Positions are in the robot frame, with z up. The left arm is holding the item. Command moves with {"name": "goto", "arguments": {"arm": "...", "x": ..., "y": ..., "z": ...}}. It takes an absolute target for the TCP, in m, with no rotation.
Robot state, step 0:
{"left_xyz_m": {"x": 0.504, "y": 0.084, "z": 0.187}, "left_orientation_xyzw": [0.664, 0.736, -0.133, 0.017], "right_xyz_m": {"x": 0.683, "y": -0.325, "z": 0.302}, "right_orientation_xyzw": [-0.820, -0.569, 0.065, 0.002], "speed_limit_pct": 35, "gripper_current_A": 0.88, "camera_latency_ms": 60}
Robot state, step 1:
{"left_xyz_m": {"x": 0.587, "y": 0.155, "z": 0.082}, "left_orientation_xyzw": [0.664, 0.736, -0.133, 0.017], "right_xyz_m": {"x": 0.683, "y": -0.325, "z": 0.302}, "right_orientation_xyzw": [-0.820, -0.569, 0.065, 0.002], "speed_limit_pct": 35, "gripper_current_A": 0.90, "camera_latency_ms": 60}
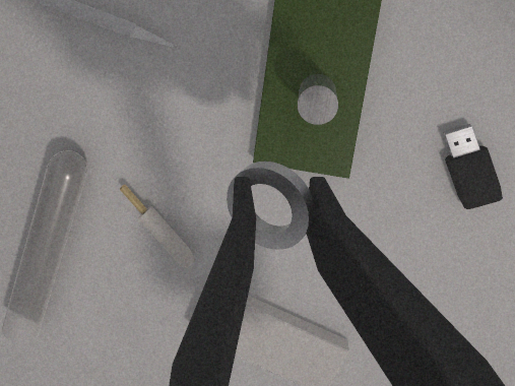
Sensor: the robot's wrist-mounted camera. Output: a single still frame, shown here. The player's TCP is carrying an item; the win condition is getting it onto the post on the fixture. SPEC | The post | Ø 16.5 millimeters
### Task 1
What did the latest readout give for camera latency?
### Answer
60 ms
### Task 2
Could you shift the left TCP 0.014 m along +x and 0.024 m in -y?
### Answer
{"name": "goto", "arguments": {"arm": "left", "x": 0.601, "y": 0.131, "z": 0.082}}
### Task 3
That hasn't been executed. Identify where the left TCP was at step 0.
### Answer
{"x": 0.504, "y": 0.084, "z": 0.187}
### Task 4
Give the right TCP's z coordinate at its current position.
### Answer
0.302
